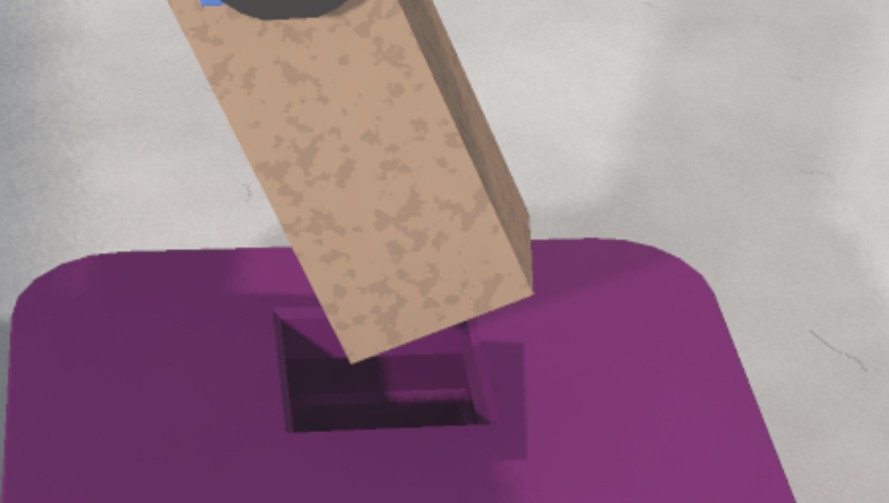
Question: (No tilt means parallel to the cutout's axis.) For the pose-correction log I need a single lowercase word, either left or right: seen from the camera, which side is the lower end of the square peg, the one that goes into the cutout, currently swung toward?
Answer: right
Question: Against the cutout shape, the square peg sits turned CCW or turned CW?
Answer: CW
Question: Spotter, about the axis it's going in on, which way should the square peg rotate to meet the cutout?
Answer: Counterclockwise
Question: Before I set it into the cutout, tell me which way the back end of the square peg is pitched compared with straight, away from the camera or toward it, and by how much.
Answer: Away from the camera by 9°
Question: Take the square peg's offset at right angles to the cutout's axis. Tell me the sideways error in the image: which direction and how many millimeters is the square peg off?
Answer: Right, 7 mm
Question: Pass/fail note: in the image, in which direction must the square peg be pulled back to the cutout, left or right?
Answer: Left
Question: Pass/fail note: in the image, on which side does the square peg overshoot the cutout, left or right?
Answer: Right
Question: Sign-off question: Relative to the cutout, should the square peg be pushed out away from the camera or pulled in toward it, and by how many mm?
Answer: Out away from the camera, 3 mm
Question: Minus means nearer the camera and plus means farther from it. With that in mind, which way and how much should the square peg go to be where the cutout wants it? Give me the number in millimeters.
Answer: +3 mm
